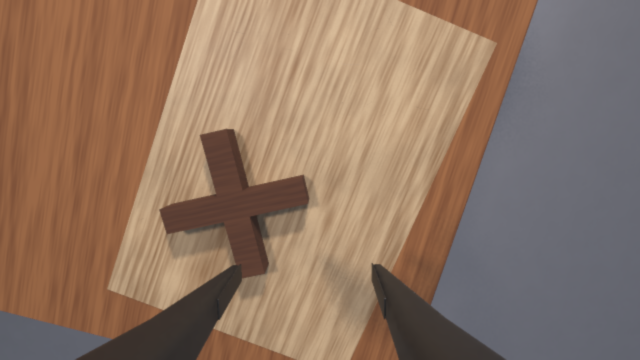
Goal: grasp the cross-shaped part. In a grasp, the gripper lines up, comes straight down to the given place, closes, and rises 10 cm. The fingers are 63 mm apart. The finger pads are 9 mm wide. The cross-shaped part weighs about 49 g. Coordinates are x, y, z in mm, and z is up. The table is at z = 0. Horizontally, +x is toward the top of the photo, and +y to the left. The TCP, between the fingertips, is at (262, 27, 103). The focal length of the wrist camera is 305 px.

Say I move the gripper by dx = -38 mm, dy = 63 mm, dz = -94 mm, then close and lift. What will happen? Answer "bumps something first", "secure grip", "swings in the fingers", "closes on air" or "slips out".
secure grip

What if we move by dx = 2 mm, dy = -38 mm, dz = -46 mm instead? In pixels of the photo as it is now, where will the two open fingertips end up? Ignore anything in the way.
(321, 237) and (420, 236)

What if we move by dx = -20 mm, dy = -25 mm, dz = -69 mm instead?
(303, 256) and (391, 255)
